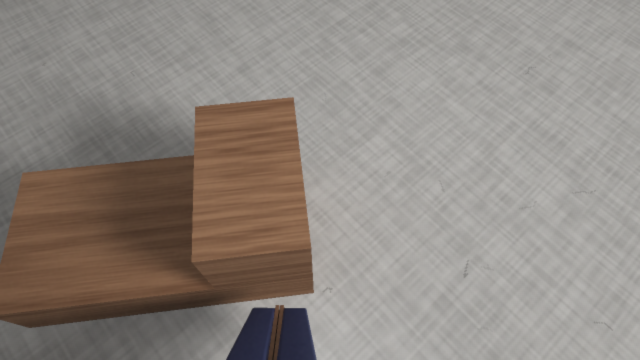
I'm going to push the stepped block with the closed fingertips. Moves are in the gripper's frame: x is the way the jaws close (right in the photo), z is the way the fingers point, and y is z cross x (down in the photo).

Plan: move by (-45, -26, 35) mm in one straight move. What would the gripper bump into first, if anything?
The stepped block
